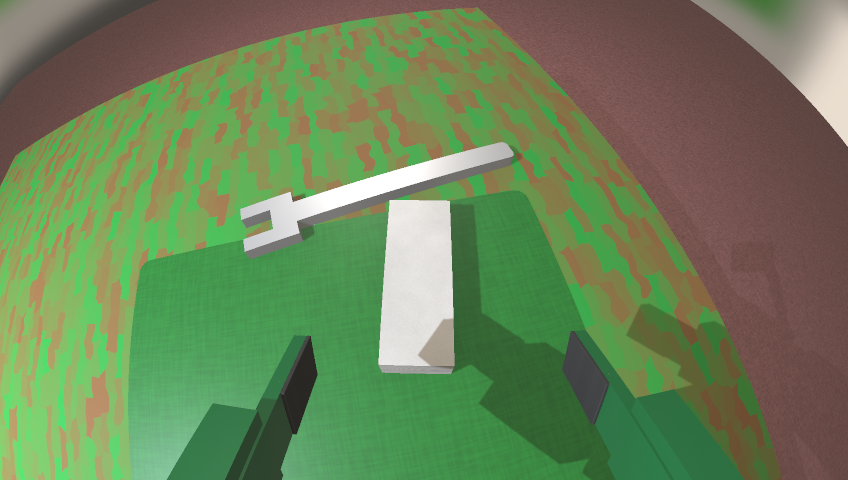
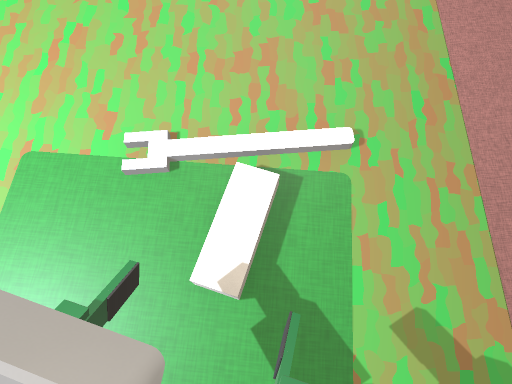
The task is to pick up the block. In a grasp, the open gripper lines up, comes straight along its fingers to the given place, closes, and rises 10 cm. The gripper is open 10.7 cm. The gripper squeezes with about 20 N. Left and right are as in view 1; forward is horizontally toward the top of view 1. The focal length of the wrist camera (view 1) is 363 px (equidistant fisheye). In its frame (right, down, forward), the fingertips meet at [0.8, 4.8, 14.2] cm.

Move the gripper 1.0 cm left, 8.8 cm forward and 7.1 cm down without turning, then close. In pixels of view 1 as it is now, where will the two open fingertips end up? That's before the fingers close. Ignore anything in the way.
[342, 256] and [495, 255]

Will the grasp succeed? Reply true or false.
true
